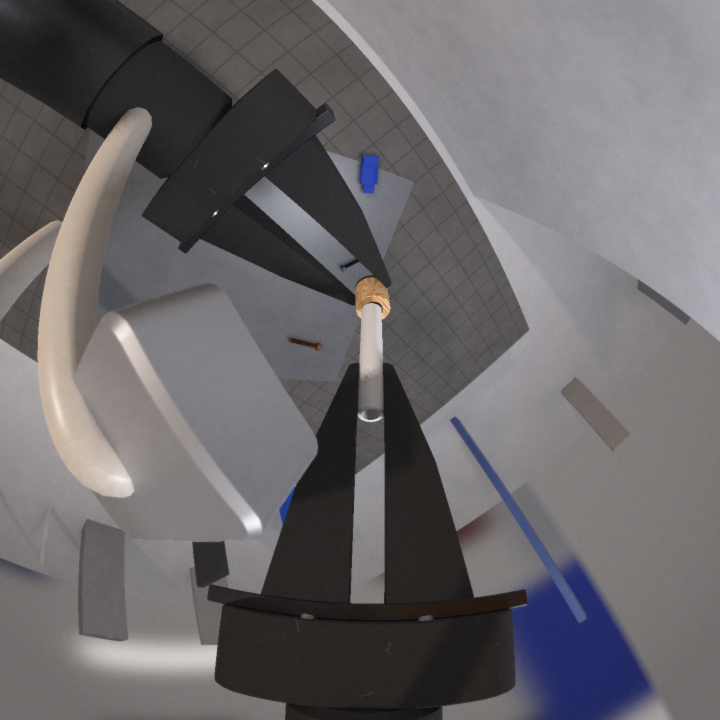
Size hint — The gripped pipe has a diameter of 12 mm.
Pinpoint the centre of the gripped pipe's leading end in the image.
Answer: (371, 311)

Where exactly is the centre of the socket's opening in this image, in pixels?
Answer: (373, 309)

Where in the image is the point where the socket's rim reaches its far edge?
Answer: (373, 317)

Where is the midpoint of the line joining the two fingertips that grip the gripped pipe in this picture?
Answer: (371, 365)

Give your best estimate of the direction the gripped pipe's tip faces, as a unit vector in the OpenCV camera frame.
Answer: [0.03, -0.72, 0.70]

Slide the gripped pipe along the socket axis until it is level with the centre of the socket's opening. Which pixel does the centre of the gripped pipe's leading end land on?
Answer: (370, 304)

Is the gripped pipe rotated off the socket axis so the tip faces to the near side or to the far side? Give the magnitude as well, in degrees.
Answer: 4 deg to the far side

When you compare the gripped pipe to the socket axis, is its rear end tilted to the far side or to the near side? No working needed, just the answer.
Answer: near side

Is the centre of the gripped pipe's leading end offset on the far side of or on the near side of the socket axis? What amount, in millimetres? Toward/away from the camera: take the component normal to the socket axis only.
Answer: 4.1 mm to the near side

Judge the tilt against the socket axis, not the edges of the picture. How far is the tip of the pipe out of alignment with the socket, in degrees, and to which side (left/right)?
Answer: 3 degrees, right

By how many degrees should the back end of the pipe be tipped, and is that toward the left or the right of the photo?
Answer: 3°, toward the right.

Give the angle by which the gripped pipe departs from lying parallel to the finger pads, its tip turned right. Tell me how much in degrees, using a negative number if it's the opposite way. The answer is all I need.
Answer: 0
